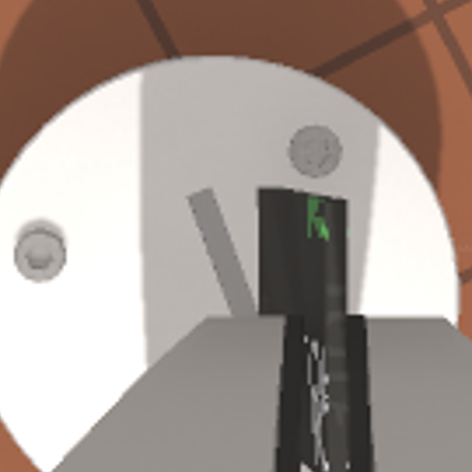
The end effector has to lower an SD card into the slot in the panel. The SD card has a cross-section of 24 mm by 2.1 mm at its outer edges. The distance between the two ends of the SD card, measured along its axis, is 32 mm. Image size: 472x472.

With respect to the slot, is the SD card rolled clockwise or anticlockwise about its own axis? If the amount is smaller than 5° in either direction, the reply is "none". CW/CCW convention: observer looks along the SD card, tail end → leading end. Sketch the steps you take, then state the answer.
Across its leading end, its midline runs from (267, 186) to (270, 424)
Matched to the slot, that would run from (227, 194) to (310, 415)
So it's rolled about 20° clockwise
Answer: clockwise

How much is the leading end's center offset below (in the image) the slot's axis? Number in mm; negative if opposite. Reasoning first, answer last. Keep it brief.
Leading end at (268, 306), slot at (236, 290)
Gap along the axis ≈ 32.5 mm
Pushed straight in, it lands at (250, 267)
Its miss has a component of 22.2 px toward the top of the picture
Scale that way ≈ 8.43 px/mm
Offset = 22.2 / 8.43 = 2.6 mm
Answer: -2.6

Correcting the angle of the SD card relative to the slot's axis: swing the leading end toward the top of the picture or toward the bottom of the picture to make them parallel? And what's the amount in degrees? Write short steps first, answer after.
Leading end at (268, 306)
30 mm back along its center line: (331, 340)
If it were straight, that would be at (292, 356)
The difference has a component of 14.6 px toward the top of the picture
At about 11.67 px/mm, that's 14.6 / 11.67 = 1.3 mm
Its tail end leans asin(1.3 / 30) = 2° that way, so its leading end points toward the bottom of the picture
Answer: 2° up

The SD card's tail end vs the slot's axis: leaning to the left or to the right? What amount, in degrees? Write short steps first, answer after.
Leading end at (268, 306)
30 mm back along its center line: (331, 340)
If it were straight, that would be at (292, 356)
The difference has a component of 40.0 px to the right
At about 11.79 px/mm, that's 40.0 / 11.79 = 3.4 mm
Its tail end leans asin(3.4 / 30) = 7° that way, so its leading end points to the left
Answer: 7° right
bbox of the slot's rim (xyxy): [186, 186, 285, 391]
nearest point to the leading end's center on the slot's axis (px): (251, 332)
